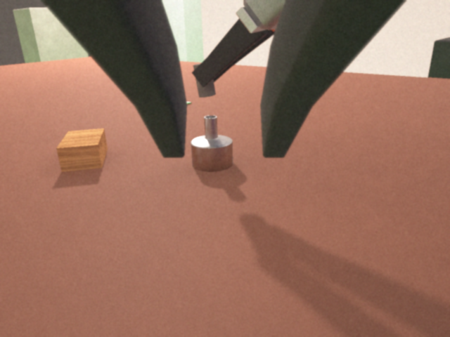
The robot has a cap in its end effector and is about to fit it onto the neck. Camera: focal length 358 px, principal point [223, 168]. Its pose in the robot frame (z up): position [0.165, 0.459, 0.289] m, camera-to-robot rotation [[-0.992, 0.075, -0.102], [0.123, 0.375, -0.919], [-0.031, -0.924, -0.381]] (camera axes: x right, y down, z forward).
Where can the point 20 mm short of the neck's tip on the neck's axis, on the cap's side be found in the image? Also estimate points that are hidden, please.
[209, 94]
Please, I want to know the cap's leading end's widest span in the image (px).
17
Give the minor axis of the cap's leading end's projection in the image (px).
2
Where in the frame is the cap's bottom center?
[207, 95]
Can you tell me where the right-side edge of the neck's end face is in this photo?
[217, 116]
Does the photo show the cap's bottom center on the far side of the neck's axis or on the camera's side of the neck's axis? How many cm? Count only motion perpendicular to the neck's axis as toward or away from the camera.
Can't tell exactly from this view: somewhere between 0.40 cm to the camera's side and 1.20 cm to the far side. A closer look or another angle would help.
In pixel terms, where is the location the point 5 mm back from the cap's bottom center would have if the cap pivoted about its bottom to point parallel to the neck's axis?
[207, 90]
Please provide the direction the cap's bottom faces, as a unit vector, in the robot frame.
[-0.13, 0.06, -0.99]
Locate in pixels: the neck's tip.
[210, 116]
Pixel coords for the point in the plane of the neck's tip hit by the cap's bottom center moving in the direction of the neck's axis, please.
[208, 116]
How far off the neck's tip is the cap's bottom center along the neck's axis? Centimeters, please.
1.91 cm
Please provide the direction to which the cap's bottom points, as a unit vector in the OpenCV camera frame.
[0.16, 0.93, 0.34]
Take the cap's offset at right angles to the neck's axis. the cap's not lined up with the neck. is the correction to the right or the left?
to the right
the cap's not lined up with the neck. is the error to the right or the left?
to the left
